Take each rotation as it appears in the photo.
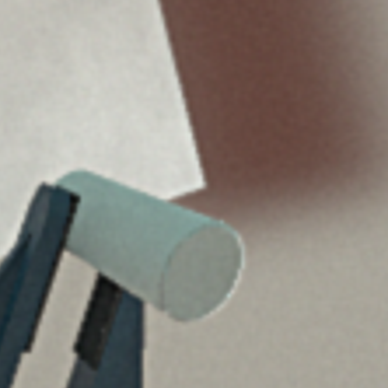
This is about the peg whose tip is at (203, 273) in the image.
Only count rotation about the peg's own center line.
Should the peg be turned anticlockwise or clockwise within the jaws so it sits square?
Anticlockwise
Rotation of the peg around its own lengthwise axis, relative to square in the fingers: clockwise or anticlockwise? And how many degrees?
Clockwise, 15°
